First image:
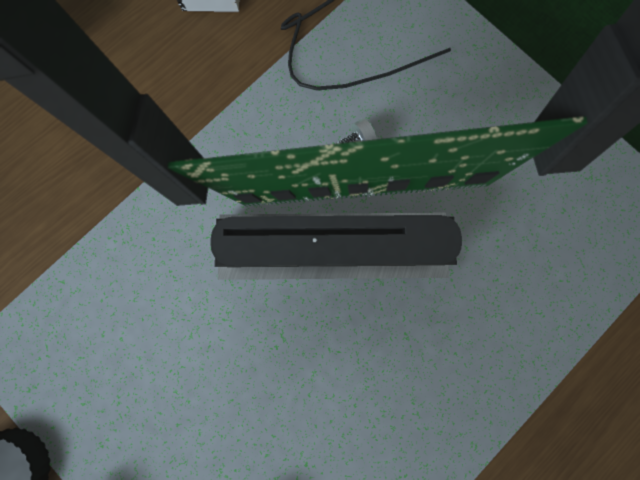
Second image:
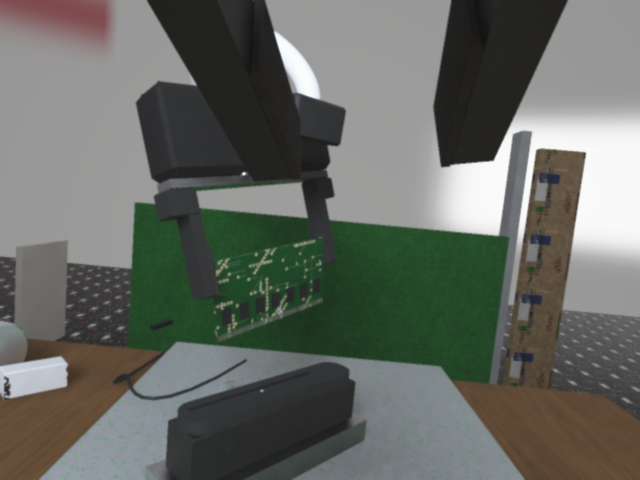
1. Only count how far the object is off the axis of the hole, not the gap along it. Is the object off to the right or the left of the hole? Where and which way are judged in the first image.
It's off to the right.
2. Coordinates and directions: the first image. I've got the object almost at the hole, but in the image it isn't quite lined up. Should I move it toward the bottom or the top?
bottom
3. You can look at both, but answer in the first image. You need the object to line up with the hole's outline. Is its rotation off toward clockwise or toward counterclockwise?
It's off toward counterclockwise.
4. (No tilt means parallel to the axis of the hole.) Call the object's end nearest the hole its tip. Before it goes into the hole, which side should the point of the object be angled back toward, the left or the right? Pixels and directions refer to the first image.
It should be angled back toward the left.
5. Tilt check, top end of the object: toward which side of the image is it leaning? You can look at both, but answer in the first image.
Left
